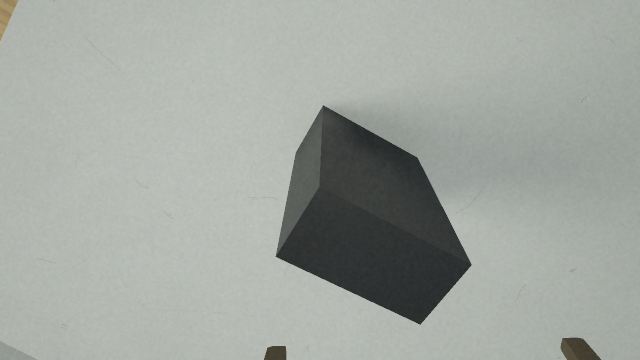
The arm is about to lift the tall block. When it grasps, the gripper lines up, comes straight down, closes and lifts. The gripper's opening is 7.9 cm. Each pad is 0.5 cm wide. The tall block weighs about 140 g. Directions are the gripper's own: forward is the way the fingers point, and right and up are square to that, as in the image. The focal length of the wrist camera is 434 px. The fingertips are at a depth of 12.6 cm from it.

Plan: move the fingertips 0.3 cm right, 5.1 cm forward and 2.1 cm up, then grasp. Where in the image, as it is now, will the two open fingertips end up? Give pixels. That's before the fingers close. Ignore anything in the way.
[300, 204] and [512, 195]

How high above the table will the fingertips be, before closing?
6.6 cm

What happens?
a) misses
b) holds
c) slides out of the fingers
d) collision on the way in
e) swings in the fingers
d
